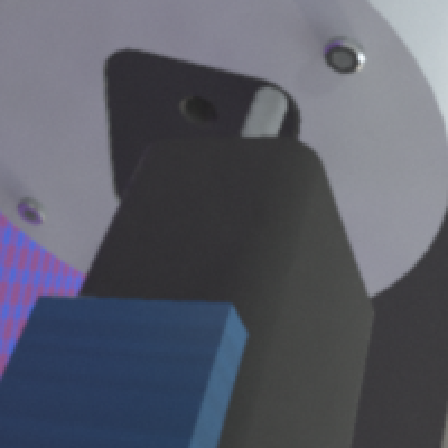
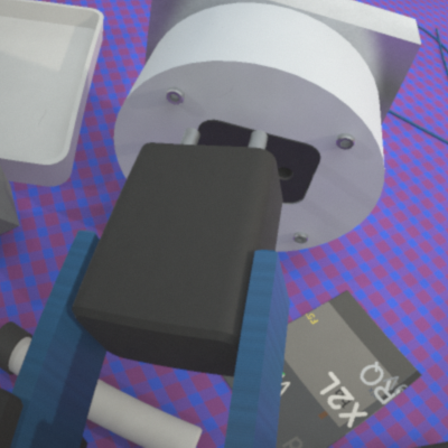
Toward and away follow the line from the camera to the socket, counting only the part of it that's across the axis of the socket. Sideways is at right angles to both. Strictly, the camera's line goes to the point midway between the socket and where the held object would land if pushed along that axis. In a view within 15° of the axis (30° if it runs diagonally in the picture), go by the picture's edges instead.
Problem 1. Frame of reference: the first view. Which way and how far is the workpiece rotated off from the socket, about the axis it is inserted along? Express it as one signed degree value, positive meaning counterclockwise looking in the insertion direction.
+19.4°
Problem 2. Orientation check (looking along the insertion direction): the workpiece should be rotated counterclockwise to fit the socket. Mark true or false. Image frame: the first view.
False
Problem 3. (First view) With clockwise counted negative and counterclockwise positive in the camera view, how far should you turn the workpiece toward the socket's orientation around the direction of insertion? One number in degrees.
-19.4°
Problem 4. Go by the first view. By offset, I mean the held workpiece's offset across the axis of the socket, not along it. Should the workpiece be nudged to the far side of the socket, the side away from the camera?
Yes
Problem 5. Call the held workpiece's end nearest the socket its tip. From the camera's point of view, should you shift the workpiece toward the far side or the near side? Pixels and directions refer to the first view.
The far side
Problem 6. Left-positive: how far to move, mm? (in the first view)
11.8 mm
